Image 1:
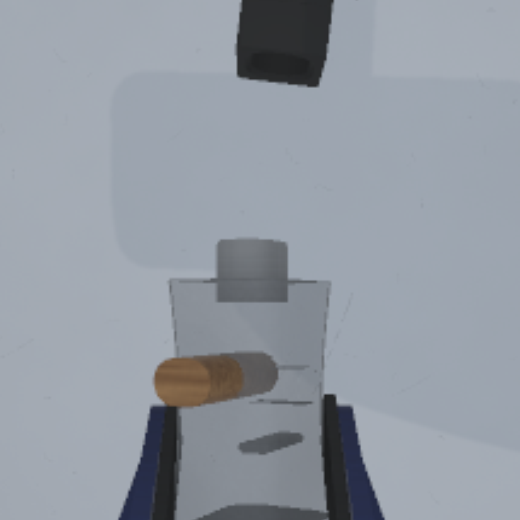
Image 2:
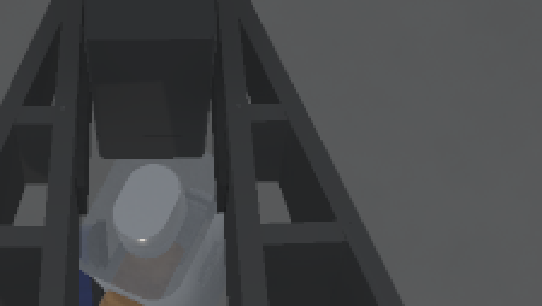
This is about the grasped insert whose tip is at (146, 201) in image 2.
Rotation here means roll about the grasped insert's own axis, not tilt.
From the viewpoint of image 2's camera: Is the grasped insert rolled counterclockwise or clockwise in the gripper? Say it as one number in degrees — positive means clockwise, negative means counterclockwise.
26.6

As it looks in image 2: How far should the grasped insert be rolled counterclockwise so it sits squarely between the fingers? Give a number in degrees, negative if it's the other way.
26.6
